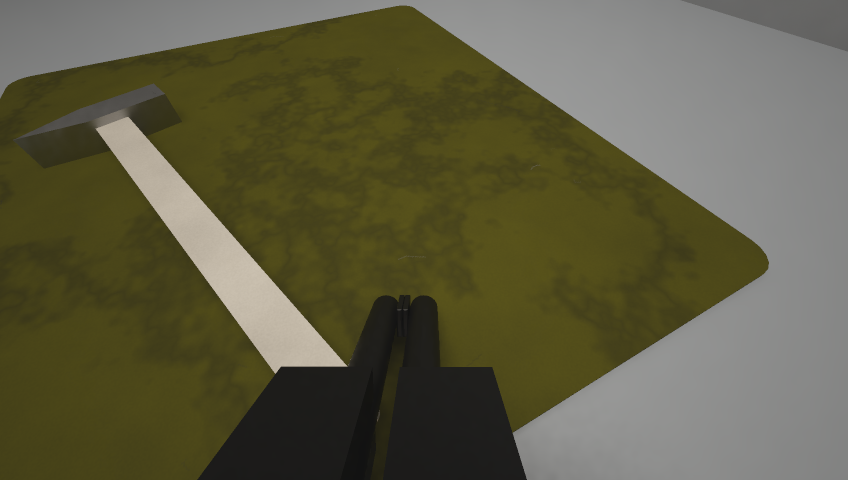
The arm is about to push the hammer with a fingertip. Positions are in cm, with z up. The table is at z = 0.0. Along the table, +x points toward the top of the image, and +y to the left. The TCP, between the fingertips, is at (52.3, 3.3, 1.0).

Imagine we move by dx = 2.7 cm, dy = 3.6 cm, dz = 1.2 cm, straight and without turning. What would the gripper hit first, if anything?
Nothing
